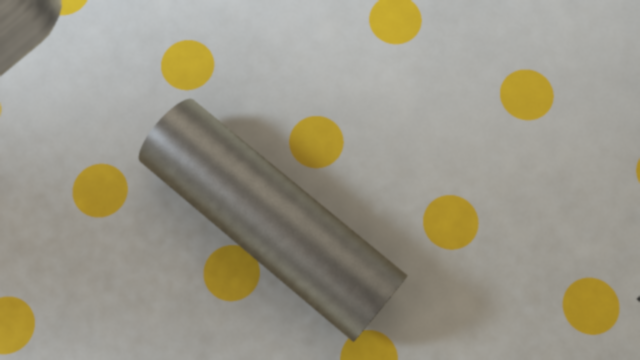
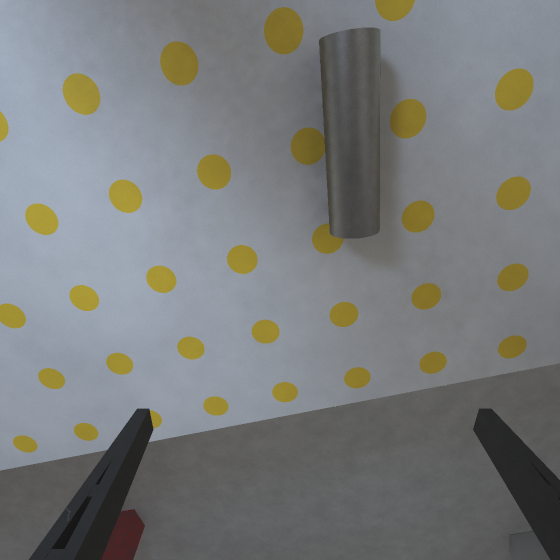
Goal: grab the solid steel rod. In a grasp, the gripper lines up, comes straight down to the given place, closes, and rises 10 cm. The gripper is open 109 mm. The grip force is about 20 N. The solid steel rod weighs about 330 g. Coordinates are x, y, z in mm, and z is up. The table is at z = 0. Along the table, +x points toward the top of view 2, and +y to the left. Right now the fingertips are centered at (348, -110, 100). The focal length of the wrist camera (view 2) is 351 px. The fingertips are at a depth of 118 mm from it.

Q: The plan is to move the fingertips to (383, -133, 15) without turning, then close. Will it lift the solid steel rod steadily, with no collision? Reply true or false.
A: false

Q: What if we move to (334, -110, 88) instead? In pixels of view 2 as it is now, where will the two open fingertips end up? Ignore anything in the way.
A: (167, 421) and (452, 421)

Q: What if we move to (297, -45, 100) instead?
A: (6, 514) and (281, 515)
